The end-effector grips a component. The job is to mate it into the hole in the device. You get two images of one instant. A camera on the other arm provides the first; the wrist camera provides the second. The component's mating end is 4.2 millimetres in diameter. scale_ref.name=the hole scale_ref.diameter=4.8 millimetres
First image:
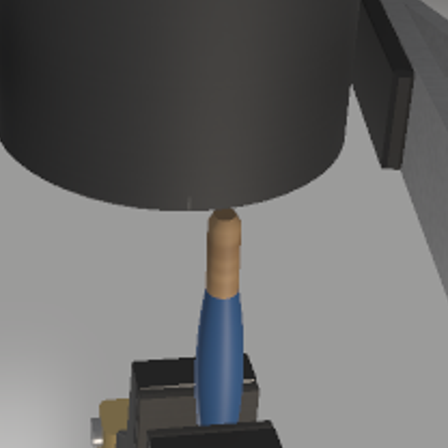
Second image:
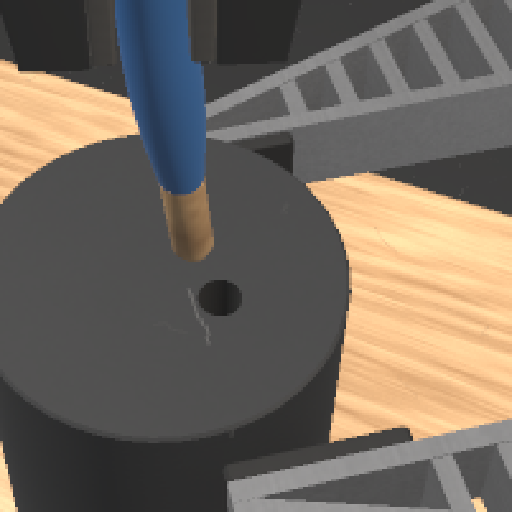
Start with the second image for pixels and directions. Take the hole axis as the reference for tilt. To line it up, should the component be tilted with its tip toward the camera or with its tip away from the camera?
Tilt it 3° with its tip toward the camera.

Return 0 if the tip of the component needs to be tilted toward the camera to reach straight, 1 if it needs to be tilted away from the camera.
0

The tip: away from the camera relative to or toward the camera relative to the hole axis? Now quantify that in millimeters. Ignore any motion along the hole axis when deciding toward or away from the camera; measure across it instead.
Toward, 2.9 mm

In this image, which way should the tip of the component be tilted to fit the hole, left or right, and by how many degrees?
Left, 5 degrees
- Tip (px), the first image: [224, 213]
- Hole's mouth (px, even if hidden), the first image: [214, 141]
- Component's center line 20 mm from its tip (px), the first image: [220, 334]
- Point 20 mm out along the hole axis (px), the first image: [205, 284]
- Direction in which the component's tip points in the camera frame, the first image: [-0.02, -0.89, -0.46]
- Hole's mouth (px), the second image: [220, 297]
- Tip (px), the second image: [193, 250]
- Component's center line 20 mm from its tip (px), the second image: [171, 120]
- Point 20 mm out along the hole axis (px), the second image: [222, 175]
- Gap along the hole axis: 11.9 mm
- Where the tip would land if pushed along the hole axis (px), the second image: [194, 319]
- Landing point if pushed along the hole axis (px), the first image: [230, 128]

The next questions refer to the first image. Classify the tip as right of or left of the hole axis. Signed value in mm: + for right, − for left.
1.8

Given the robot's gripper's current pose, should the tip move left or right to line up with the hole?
Left
